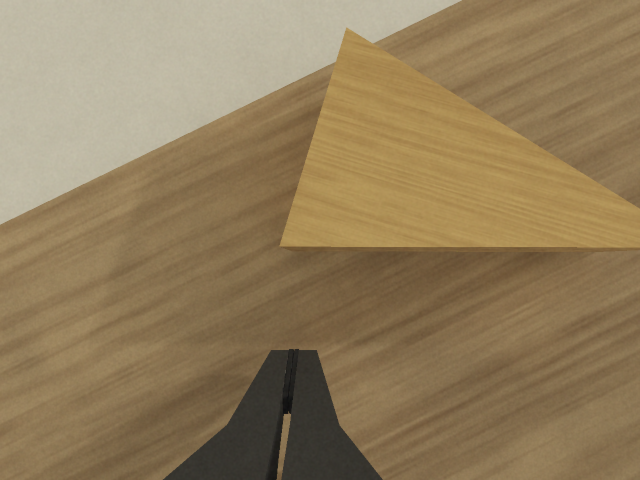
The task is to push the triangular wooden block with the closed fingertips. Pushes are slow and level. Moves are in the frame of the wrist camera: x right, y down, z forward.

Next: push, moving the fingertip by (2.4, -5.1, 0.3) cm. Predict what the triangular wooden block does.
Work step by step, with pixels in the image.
The push goes from (294, 356) to (366, 200).
In the image, it goes mostly up.
The center of mass is at (421, 186). Projected to the push's height, it's at (416, 190).
The push's line passes left of the center of mass.
Pushing up, left of the center of mass, turns it clockwise.
Answer: It slides, and turns clockwise by about 15° (seen from above).
